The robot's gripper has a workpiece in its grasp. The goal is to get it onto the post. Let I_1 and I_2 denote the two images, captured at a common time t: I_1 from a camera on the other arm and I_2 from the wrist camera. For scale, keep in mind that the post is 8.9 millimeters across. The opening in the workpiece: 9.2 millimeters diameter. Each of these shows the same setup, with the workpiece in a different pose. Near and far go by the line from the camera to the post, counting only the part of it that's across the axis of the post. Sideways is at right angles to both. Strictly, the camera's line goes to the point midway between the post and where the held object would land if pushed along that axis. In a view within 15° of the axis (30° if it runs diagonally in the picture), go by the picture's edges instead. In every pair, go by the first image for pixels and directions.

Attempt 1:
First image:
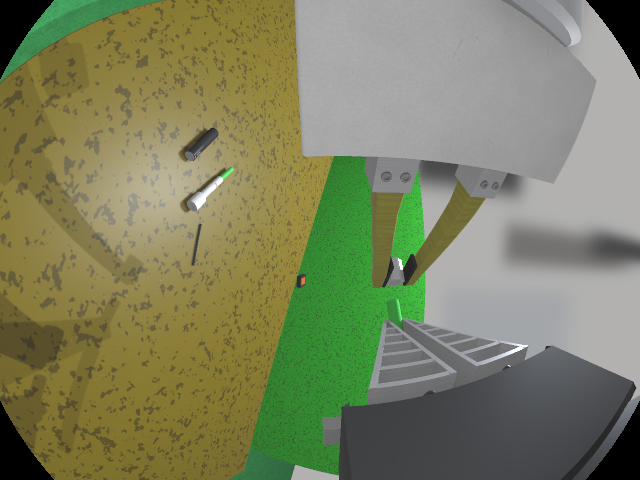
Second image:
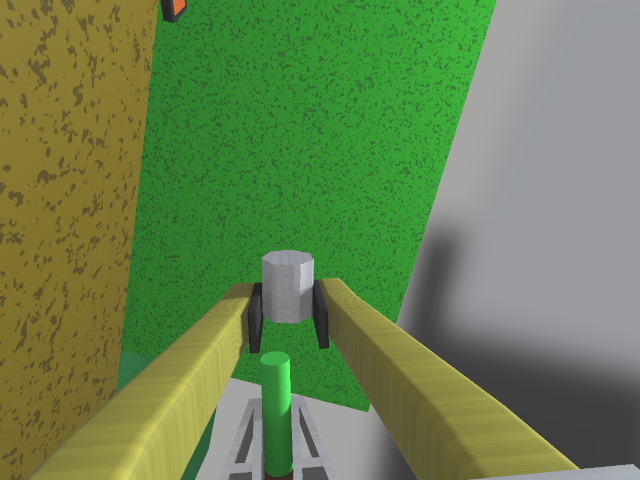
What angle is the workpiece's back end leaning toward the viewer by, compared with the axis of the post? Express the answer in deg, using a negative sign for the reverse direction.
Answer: 3
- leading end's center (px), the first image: (394, 282)
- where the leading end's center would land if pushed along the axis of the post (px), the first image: (398, 300)

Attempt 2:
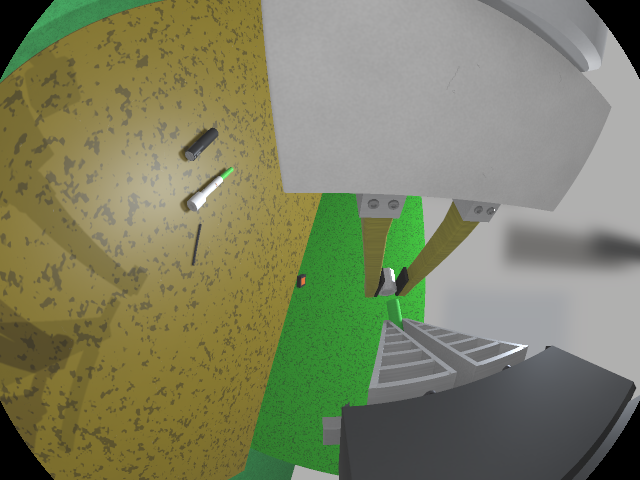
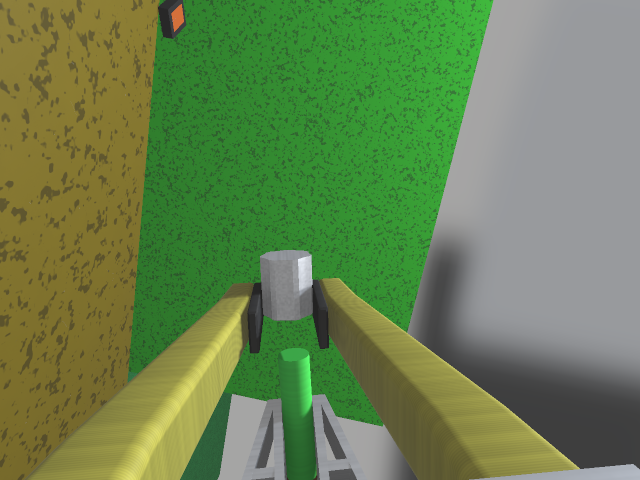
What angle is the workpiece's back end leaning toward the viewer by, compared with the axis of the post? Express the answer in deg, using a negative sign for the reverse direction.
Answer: 0
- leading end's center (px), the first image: (387, 292)
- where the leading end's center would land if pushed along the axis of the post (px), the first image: (389, 305)

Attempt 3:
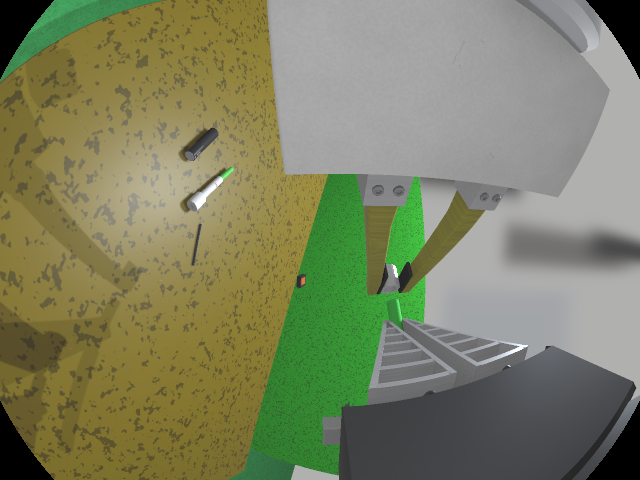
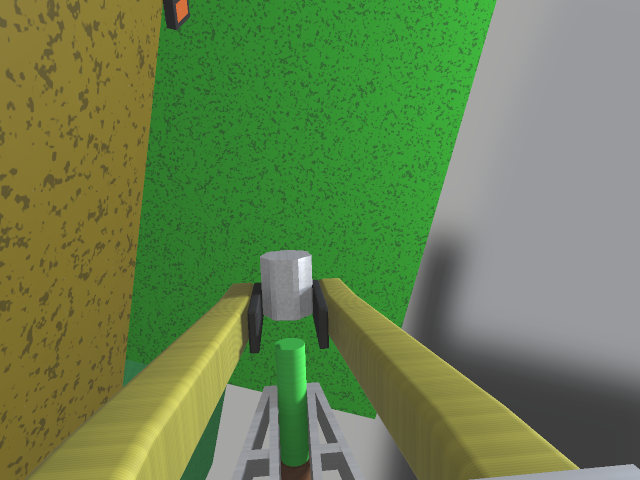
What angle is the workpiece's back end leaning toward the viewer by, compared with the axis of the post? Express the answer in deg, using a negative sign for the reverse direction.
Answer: 0
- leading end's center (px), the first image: (390, 289)
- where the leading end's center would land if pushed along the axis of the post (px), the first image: (392, 301)
